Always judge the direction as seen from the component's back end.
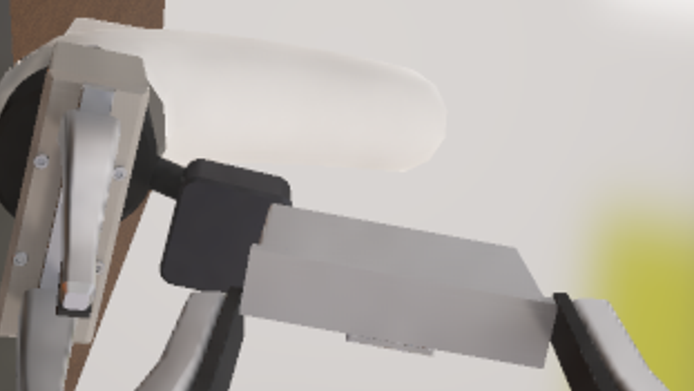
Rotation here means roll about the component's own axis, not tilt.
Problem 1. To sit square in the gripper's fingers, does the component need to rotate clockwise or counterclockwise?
counterclockwise

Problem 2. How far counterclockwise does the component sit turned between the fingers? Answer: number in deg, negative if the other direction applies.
-10.2
